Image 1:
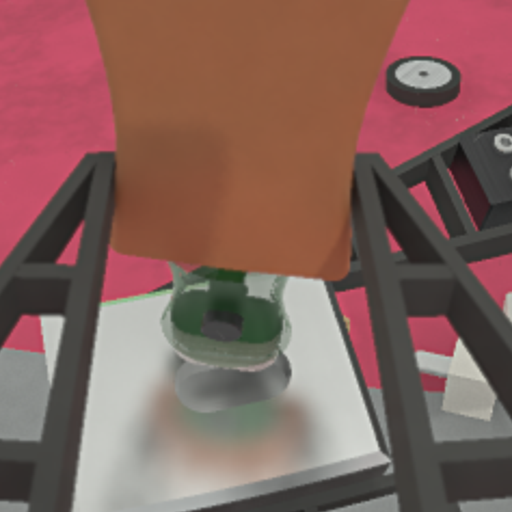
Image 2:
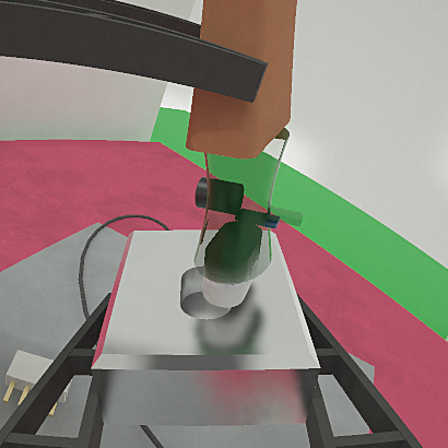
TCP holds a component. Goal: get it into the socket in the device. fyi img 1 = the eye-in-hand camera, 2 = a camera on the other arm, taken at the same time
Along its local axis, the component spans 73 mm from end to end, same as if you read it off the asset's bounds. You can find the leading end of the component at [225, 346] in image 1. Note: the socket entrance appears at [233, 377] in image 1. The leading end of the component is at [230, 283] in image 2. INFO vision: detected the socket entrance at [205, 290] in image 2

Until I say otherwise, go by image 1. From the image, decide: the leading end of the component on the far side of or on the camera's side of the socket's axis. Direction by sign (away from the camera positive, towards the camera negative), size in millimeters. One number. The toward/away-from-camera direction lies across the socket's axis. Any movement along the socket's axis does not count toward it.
4.6

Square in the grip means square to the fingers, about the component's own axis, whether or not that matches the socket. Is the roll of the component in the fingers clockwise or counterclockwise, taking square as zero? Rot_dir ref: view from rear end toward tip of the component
clockwise

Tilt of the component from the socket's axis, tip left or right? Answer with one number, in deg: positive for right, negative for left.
-1

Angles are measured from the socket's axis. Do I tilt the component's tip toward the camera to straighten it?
No.

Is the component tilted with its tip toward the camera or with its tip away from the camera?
It's tilted 3° with its tip toward the camera.

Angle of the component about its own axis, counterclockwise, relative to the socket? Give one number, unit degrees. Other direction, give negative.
-21

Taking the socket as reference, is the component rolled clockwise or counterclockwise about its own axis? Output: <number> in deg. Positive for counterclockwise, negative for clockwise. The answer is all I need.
-21
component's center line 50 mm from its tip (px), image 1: [236, 124]
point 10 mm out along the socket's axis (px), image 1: [234, 350]
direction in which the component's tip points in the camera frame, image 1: [0.00, 0.66, 0.75]
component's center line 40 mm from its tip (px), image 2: [251, 66]
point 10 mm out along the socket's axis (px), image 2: [206, 244]
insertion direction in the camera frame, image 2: [0.00, 0.82, 0.57]
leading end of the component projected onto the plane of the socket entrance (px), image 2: [230, 289]
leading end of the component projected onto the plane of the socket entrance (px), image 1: [225, 350]

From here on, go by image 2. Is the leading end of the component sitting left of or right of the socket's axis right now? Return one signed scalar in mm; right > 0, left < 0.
4.8
